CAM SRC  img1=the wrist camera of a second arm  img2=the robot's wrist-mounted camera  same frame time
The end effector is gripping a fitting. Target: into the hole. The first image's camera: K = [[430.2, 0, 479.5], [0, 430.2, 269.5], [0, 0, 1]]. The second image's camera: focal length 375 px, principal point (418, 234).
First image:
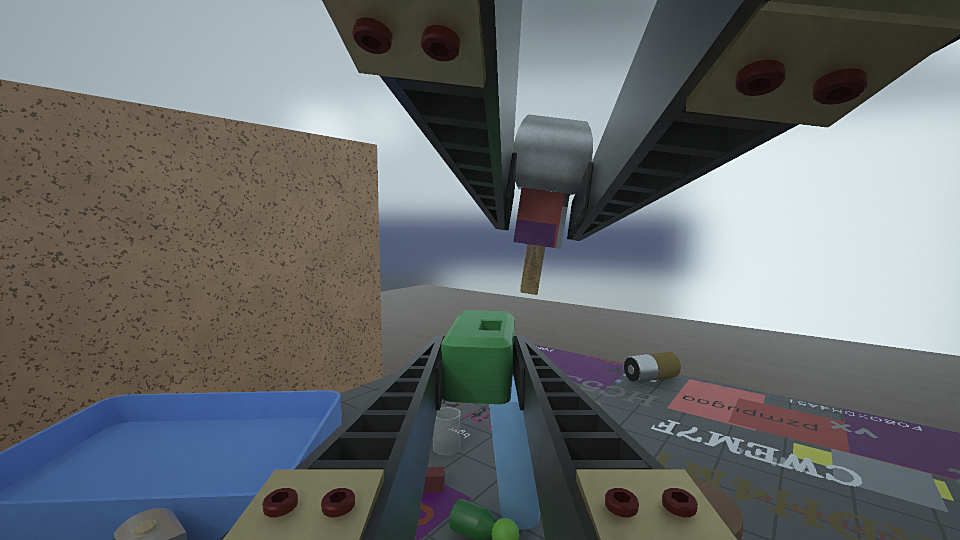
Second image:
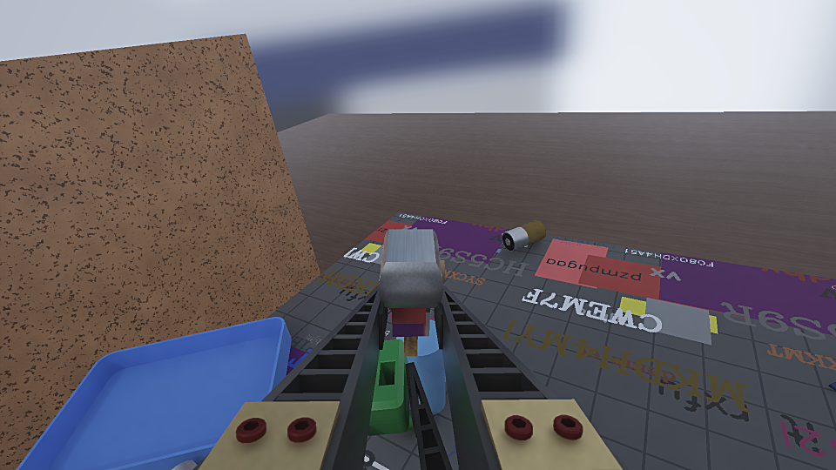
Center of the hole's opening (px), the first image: (490, 324)
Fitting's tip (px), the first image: (528, 290)
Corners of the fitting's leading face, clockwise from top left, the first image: (520, 286), (536, 288), (537, 295), (520, 292)
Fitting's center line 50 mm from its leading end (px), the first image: (552, 143)
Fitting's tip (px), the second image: (410, 346)
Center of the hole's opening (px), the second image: (387, 372)
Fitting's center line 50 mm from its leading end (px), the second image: (410, 257)
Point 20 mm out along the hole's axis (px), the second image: (379, 342)
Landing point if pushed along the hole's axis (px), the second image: (414, 363)
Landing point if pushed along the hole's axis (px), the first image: (528, 323)
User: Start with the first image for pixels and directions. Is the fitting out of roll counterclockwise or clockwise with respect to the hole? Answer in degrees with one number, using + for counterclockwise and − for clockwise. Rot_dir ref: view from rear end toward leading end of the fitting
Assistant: 0
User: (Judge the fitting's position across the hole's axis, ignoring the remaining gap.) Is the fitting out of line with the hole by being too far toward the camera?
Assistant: No
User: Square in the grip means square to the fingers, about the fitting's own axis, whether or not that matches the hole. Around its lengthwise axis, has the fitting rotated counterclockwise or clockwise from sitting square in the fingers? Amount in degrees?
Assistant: 0°
